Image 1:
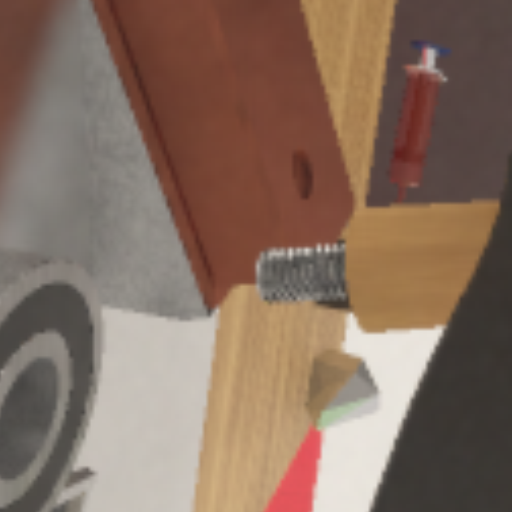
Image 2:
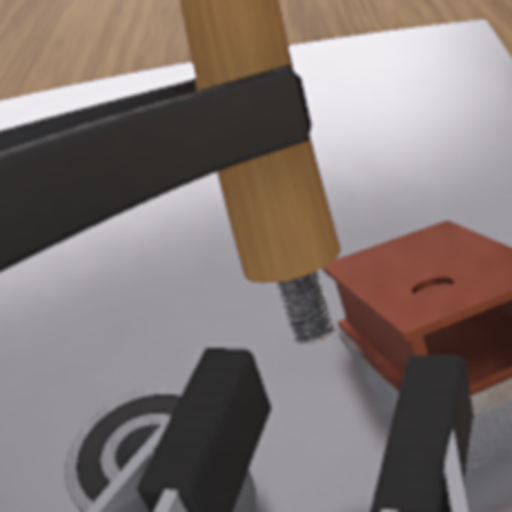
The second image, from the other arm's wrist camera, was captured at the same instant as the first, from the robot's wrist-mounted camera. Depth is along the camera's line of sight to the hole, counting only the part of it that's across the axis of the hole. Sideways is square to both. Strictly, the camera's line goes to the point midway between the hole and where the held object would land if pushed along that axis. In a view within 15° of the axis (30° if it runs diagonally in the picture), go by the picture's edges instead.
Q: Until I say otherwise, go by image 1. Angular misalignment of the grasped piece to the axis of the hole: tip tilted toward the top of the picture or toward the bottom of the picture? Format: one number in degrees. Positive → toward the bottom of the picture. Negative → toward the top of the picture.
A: -2
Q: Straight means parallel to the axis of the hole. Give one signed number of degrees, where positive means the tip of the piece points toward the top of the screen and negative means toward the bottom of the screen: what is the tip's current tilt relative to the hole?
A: 2
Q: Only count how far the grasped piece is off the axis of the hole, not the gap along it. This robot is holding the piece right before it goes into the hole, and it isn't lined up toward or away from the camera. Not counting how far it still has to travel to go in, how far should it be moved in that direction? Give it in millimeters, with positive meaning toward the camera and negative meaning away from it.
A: -27.1 mm
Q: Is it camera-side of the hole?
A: Yes.
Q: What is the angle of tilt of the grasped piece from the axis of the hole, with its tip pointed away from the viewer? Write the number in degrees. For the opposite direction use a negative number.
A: -1
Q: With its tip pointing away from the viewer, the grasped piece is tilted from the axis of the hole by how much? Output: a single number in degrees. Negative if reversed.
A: -1
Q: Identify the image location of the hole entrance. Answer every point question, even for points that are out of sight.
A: (302, 173)
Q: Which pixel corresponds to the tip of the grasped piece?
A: (265, 277)
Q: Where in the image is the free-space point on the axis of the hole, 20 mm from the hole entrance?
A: (397, 162)
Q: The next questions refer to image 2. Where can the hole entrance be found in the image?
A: (432, 285)
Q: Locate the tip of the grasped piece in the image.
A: (314, 334)
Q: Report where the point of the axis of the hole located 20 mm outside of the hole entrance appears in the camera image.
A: (413, 208)
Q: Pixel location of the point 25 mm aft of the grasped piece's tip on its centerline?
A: (284, 231)
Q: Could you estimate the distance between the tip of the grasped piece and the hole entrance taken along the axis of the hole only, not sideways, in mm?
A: 1.5
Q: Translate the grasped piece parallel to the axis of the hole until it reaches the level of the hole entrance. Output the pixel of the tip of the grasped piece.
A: (315, 340)
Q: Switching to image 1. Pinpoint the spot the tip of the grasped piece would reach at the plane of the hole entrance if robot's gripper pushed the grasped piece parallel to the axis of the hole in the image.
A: (257, 277)
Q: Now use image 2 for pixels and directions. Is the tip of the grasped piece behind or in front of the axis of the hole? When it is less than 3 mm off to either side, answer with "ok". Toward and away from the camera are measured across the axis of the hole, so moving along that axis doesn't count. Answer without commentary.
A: In front
